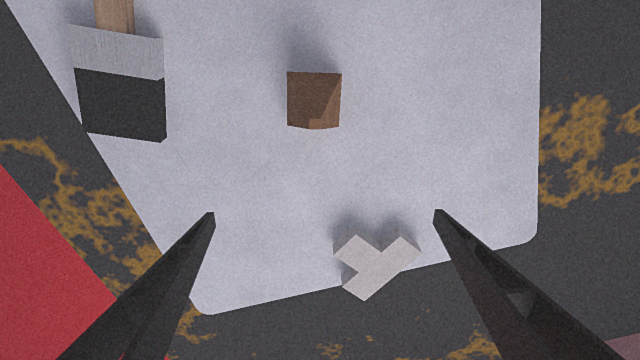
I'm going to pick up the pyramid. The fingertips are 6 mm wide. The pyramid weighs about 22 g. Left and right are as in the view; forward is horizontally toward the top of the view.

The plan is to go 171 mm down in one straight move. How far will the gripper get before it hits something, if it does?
About 153 mm
